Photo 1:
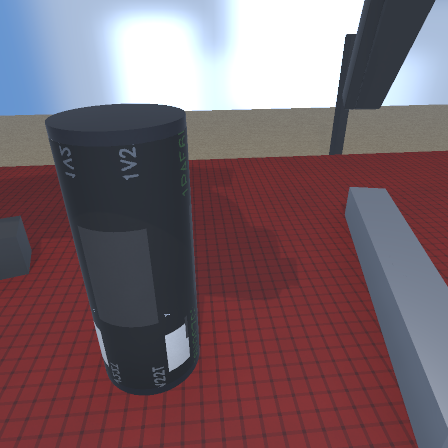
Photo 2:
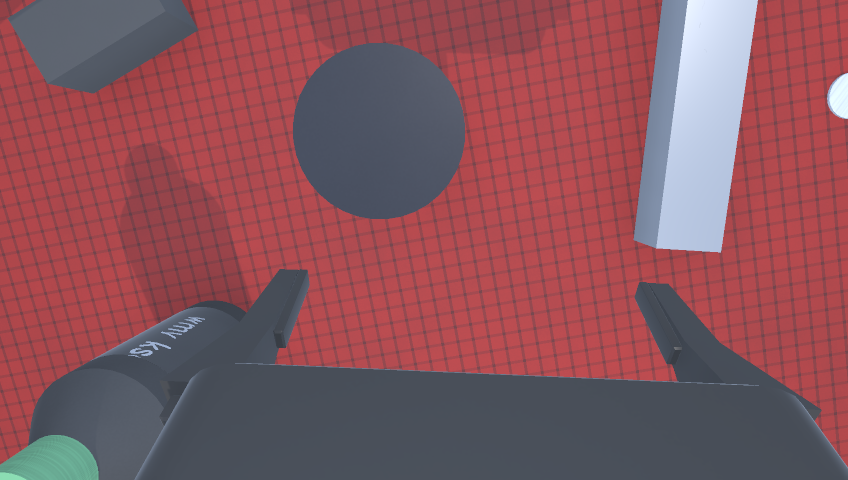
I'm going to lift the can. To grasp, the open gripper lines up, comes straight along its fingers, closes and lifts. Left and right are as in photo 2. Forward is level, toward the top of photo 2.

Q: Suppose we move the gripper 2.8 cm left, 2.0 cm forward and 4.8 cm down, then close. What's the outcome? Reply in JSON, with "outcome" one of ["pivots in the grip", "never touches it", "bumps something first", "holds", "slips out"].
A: {"outcome": "slips out"}
